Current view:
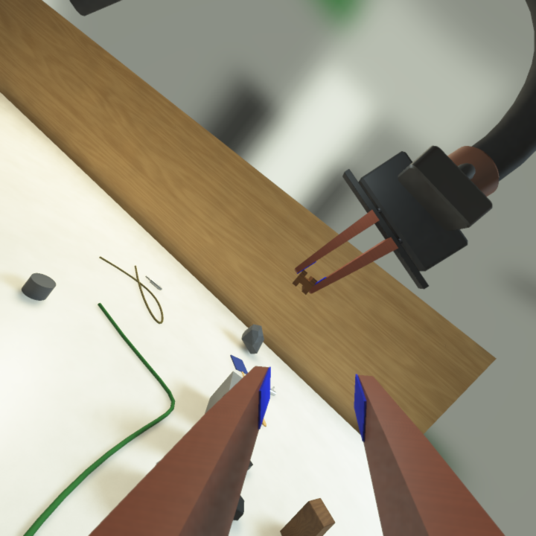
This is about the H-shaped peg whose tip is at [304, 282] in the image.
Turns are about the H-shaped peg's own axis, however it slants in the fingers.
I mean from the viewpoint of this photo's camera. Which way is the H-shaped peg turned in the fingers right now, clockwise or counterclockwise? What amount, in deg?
Counterclockwise, 16.8 degrees

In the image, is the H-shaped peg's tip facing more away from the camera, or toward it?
Toward
